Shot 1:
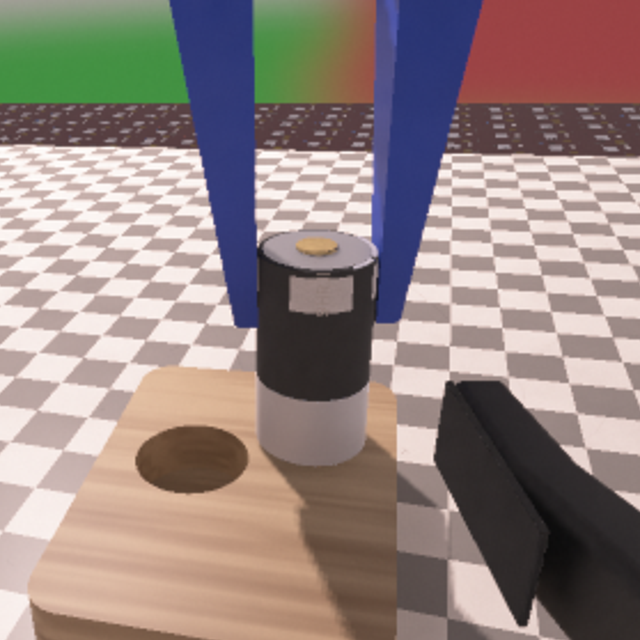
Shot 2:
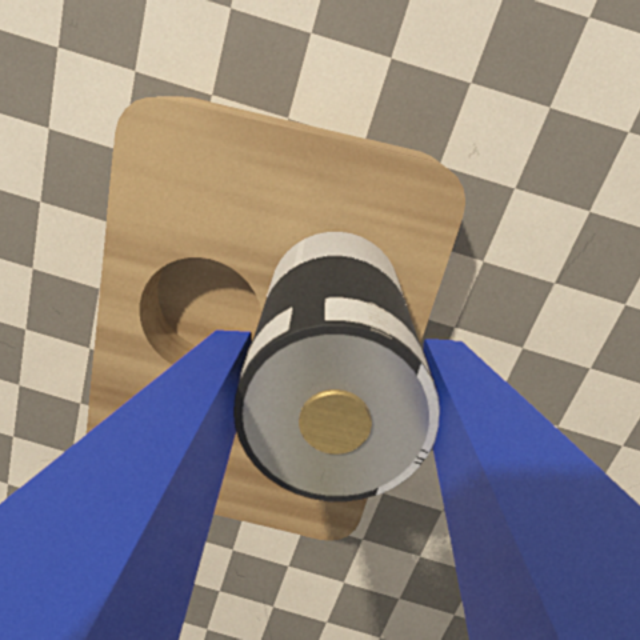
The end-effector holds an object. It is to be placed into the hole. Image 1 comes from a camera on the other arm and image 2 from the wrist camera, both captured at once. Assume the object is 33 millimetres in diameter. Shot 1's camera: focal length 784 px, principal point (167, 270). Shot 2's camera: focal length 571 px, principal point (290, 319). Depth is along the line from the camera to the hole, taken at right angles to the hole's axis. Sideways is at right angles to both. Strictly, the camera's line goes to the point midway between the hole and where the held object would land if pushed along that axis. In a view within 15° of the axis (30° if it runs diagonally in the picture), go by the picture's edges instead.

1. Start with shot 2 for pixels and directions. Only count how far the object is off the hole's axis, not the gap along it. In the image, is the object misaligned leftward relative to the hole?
No
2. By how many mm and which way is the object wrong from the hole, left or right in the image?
30.8 mm right
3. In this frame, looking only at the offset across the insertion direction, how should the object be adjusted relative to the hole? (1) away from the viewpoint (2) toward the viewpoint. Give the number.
1
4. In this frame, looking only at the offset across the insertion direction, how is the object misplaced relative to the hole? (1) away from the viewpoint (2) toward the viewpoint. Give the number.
2
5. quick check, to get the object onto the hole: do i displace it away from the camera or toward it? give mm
away from the camera, 20.6 mm
